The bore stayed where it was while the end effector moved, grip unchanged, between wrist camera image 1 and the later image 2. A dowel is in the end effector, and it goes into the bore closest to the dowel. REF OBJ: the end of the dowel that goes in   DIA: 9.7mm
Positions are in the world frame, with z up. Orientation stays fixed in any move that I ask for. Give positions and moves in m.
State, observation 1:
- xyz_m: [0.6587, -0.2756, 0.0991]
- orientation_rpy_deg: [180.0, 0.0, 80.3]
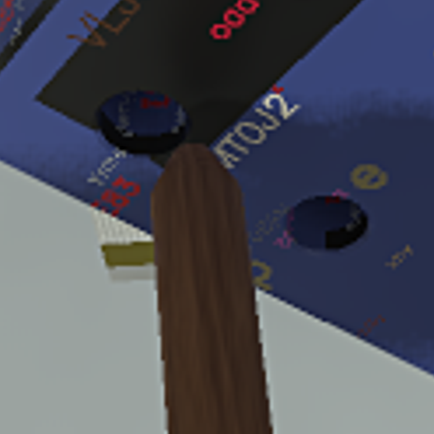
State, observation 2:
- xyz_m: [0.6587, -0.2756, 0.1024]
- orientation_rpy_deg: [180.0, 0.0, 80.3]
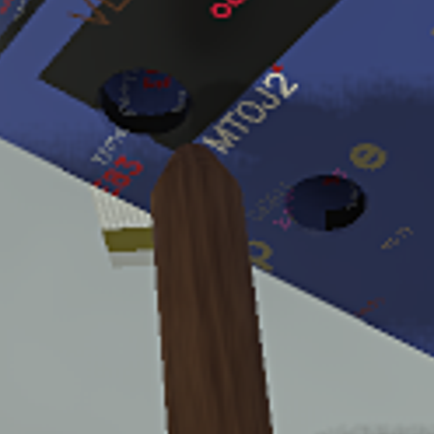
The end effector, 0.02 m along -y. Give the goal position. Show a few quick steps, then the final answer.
Now at [0.6587, -0.2756, 0.1024]
Move by [0.0000, -0.0200, 0.0000]
x: 0.6587 + 0.0000 = 0.6587
y: -0.2756 - 0.0200 = -0.2956
z: 0.1024 + 0.0000 = 0.1024
Answer: [0.6587, -0.2956, 0.1024]

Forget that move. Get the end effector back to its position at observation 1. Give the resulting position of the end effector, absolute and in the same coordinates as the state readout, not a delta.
[0.6587, -0.2756, 0.0991]

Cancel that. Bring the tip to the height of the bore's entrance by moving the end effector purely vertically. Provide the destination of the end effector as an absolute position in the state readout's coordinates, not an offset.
[0.6587, -0.2756, 0.0935]
